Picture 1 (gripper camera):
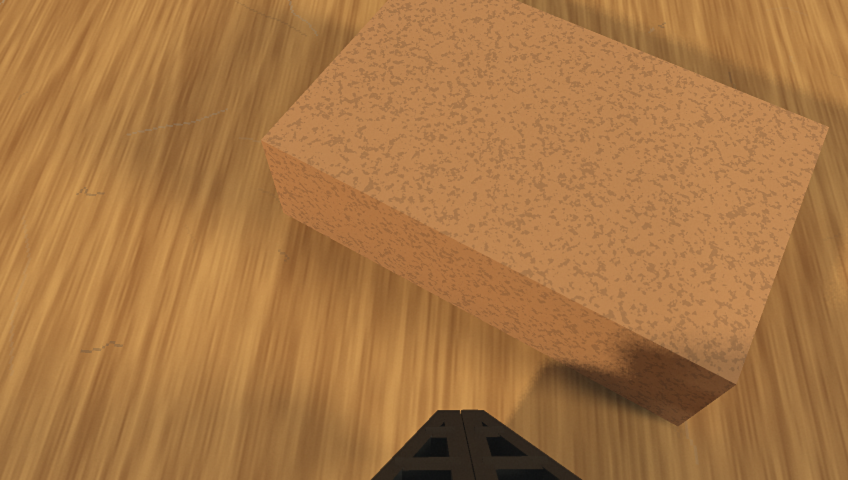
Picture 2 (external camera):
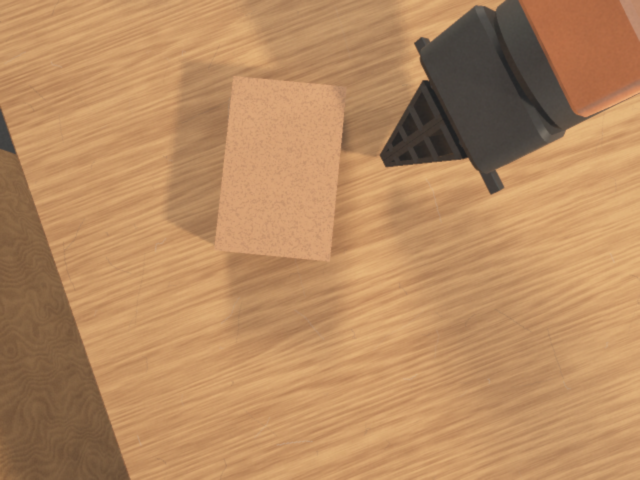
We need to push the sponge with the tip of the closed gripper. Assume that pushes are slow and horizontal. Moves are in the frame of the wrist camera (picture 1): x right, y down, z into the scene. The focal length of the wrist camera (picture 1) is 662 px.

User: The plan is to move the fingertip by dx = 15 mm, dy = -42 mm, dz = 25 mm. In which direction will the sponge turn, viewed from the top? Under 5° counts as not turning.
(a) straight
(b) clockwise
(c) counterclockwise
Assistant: a

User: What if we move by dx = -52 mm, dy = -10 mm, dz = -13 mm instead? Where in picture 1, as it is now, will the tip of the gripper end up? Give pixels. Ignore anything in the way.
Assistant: [172, 410]
